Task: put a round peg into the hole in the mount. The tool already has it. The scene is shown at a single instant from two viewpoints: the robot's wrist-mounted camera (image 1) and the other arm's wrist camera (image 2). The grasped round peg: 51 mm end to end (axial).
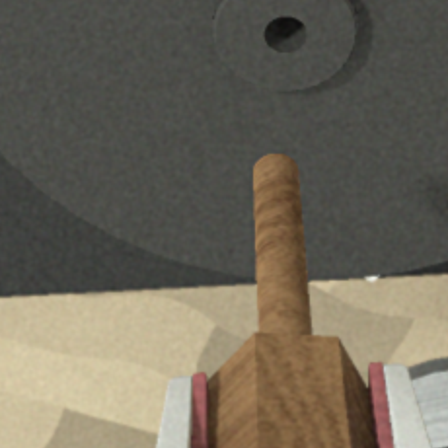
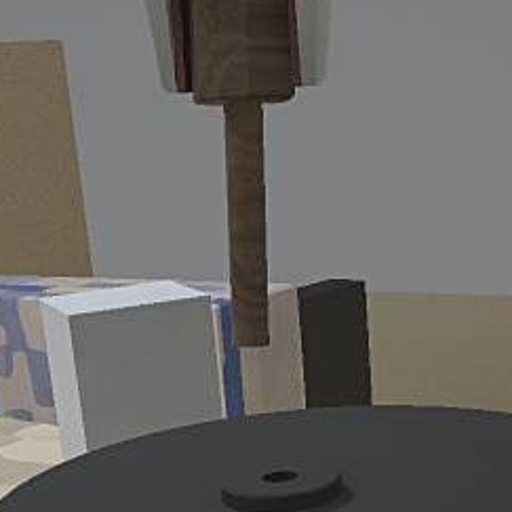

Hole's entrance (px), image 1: x=285, y=34
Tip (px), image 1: x=275, y=172
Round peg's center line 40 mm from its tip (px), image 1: x=292, y=444
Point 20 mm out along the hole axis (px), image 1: x=286, y=134
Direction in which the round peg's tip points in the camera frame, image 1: [-0.04, -0.62, 0.79]
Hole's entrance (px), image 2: x=280, y=476
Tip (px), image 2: x=250, y=345
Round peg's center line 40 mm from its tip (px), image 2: x=241, y=41
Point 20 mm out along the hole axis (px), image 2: x=269, y=344
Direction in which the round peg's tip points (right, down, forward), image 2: [0.03, 0.96, 0.28]
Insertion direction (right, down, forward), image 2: [0.09, 0.94, 0.34]
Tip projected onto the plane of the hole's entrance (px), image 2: x=263, y=486
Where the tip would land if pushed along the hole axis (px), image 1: x=276, y=65
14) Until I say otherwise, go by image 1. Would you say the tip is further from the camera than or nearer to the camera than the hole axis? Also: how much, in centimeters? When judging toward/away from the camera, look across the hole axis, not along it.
Further, 0.47 cm
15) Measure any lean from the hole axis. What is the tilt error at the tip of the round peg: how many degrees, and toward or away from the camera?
4° away from the camera
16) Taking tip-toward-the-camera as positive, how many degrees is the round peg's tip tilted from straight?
-4 degrees
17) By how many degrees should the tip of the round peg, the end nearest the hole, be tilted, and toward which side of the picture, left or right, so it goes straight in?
2° to the right
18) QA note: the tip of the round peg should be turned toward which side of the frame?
Right
